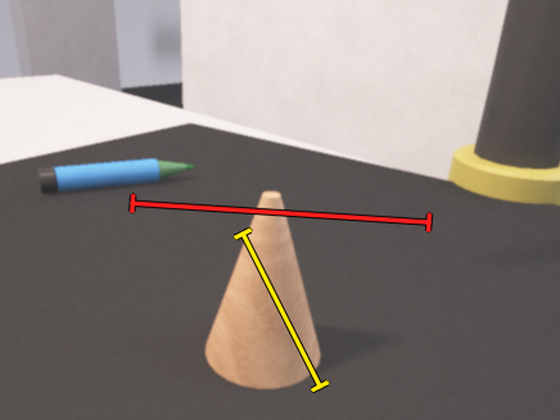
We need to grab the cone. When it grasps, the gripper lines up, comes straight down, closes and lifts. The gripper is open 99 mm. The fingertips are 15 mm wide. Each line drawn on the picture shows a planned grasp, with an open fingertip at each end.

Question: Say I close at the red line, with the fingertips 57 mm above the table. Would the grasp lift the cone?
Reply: Yes.
